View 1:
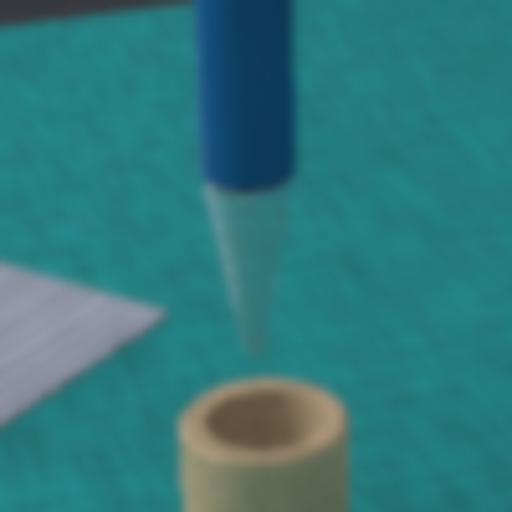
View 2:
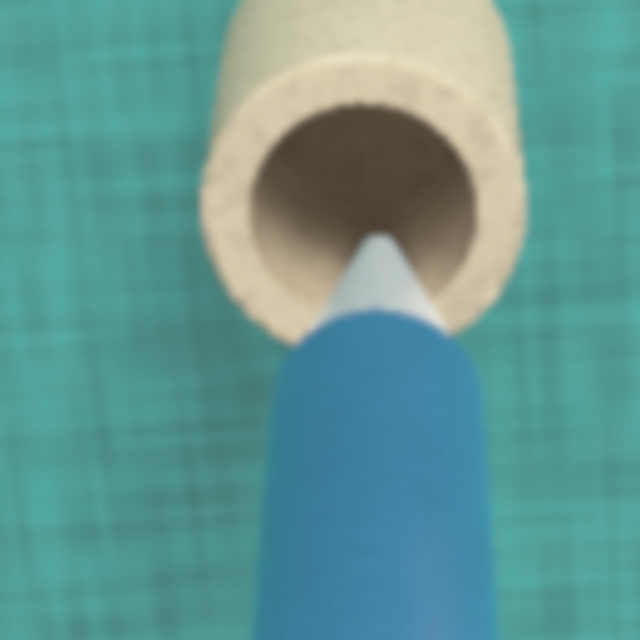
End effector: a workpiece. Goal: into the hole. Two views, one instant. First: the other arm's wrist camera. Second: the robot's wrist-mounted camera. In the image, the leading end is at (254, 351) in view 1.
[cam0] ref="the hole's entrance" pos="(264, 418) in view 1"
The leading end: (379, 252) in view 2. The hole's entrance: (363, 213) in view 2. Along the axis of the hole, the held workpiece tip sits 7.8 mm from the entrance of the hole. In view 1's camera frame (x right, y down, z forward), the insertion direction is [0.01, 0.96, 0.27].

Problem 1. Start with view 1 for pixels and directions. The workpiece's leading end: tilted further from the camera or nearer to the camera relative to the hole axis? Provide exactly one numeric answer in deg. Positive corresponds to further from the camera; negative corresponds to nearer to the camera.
0

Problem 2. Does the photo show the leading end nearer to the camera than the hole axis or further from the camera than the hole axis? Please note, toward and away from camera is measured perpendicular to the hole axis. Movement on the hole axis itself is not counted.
Further

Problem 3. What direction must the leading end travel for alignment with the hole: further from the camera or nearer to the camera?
Nearer

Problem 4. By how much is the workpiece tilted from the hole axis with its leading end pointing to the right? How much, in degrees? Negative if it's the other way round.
0

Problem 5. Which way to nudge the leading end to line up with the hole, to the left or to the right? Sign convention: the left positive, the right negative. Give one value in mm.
-0.8

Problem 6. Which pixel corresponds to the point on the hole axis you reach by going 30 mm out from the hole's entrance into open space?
(256, 164)

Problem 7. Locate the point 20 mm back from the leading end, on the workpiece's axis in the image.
(249, 180)

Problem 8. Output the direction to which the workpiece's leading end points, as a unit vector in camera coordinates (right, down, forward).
[0.01, 0.96, 0.27]

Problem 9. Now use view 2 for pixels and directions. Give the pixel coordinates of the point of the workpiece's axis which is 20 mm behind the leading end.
(377, 397)

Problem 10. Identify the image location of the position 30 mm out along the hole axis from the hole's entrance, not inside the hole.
(358, 427)

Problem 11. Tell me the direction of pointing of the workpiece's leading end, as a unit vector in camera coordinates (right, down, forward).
[0.00, -0.49, 0.87]

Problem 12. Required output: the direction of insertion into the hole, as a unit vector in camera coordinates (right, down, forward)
[0.00, -0.49, 0.87]

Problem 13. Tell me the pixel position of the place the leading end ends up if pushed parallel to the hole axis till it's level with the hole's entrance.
(379, 202)

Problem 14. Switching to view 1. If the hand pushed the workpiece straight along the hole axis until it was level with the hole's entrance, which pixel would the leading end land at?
(256, 415)
